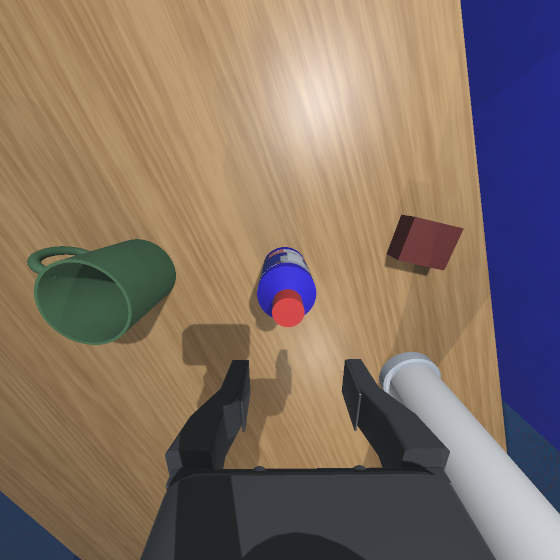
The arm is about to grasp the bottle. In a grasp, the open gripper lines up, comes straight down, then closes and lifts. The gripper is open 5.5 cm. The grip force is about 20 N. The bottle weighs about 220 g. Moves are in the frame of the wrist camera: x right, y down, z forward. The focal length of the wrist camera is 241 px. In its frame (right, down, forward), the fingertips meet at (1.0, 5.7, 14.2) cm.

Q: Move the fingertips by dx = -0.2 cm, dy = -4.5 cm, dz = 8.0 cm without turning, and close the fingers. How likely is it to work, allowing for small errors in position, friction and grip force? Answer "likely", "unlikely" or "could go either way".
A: likely

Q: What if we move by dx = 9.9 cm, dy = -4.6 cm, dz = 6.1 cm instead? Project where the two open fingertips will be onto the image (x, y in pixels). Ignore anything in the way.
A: (376, 292) and (441, 292)

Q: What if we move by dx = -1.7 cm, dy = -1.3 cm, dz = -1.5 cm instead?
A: (213, 363) and (318, 362)

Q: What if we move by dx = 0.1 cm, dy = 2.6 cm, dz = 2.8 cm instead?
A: (256, 396) and (334, 396)

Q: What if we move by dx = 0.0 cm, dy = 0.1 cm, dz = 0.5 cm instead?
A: (250, 374) and (341, 374)

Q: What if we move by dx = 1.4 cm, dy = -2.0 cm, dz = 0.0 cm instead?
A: (273, 343) and (367, 342)

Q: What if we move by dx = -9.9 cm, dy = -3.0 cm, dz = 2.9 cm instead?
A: (114, 317) and (192, 316)

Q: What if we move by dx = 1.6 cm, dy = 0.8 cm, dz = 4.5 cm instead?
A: (278, 362) and (348, 362)

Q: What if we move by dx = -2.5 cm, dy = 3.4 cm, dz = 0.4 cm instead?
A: (209, 430) and (300, 429)
